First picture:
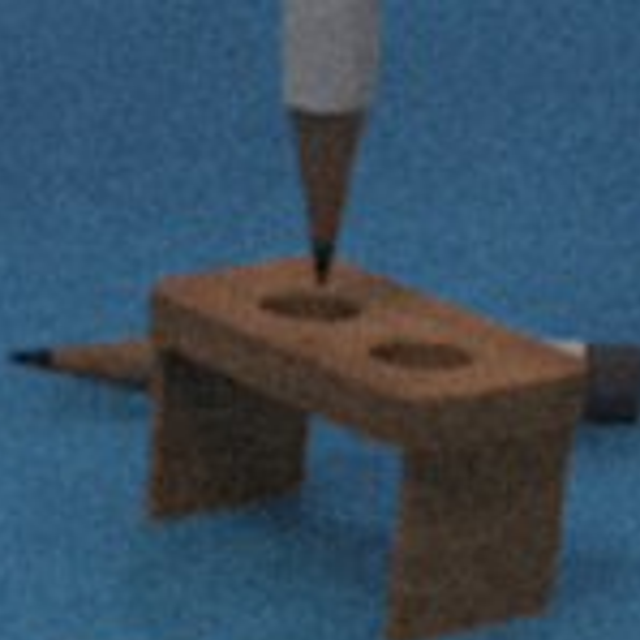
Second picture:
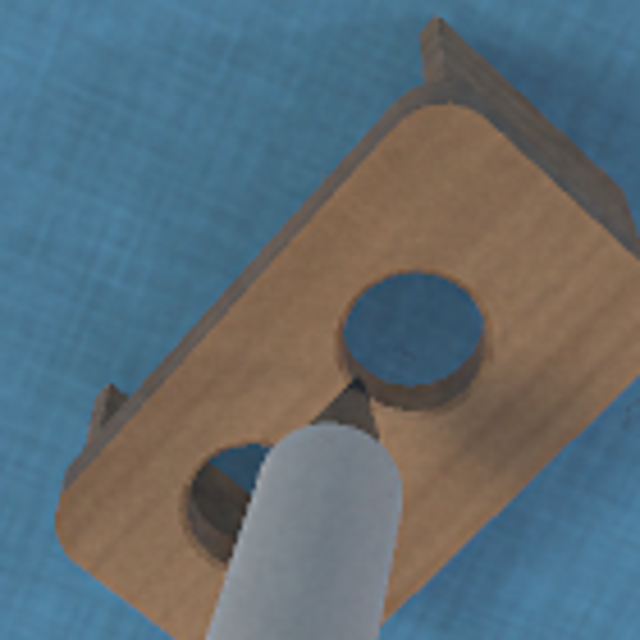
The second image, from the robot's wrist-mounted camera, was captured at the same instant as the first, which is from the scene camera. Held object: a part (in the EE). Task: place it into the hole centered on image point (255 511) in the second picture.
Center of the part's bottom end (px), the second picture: (357, 383)

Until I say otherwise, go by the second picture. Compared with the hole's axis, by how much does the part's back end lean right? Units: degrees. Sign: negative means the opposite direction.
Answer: -6

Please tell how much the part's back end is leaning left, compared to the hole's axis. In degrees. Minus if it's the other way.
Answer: +6
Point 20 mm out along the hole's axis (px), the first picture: (436, 218)

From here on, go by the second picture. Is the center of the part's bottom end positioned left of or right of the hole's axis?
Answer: Right

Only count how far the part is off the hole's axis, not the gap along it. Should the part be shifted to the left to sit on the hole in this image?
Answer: Yes
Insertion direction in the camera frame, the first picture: [-0.04, 0.87, 0.49]
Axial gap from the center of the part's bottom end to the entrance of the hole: 5 mm
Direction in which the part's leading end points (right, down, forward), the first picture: [0.03, 0.82, 0.57]

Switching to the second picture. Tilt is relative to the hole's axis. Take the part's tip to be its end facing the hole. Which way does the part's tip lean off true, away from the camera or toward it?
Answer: Away
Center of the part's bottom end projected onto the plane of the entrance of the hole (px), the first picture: (318, 317)
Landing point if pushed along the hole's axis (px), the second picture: (357, 365)
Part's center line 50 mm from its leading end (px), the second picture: (306, 585)
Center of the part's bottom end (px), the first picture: (321, 285)
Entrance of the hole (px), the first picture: (421, 351)
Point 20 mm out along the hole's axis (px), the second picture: (250, 596)

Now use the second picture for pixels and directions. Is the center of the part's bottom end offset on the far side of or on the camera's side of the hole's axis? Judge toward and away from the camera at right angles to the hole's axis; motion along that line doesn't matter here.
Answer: Camera's side

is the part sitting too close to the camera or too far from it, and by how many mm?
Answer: too close to the camera, 17 mm
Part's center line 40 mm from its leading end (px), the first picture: (330, 23)
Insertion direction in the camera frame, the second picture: [0.01, -0.57, 0.82]

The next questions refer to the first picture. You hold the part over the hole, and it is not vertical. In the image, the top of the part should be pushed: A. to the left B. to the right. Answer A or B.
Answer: B

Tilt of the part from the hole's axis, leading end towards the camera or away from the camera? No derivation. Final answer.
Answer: Away

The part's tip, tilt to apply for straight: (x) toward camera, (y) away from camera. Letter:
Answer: x
